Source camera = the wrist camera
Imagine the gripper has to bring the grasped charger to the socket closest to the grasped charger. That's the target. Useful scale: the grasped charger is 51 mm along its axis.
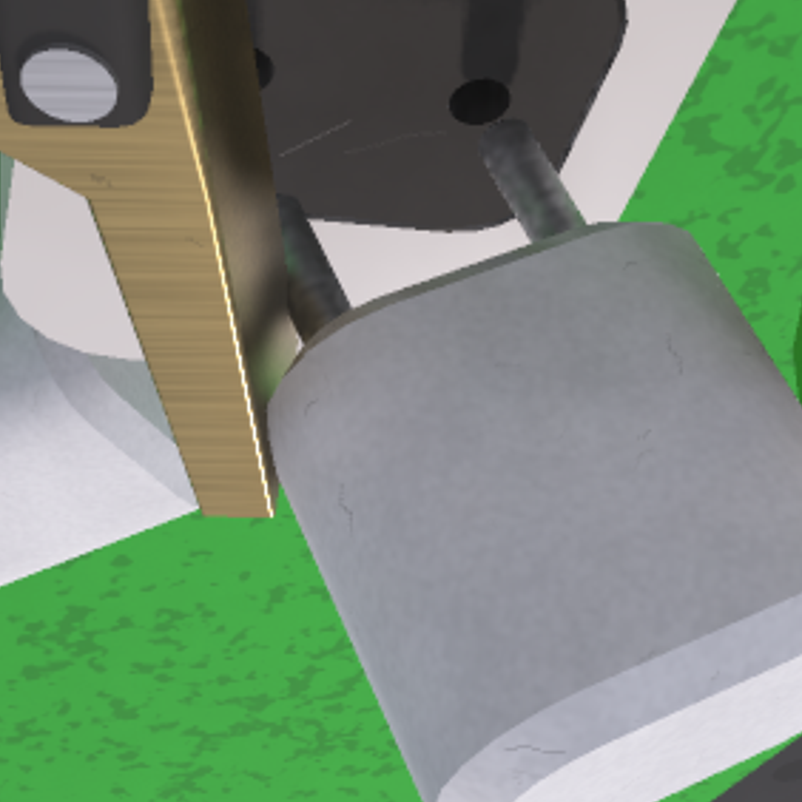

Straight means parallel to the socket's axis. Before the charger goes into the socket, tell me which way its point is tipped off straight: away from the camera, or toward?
Toward
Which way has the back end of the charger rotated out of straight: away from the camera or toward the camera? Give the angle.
Away from the camera, 6°
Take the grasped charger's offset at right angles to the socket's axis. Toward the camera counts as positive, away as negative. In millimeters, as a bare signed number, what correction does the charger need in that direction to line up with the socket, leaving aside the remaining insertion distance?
3.8
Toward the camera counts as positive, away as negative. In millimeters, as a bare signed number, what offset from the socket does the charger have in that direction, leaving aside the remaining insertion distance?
-3.8
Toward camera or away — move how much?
3.8 mm toward the camera.
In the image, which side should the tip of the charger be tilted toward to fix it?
Right
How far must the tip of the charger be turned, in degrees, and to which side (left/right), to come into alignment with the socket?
14 degrees, right
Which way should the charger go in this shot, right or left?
It should go left.
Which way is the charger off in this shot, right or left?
It's off to the right.
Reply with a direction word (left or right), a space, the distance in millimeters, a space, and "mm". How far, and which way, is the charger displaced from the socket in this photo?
right 0.6 mm
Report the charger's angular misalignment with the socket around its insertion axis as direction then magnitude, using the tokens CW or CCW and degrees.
CCW 18
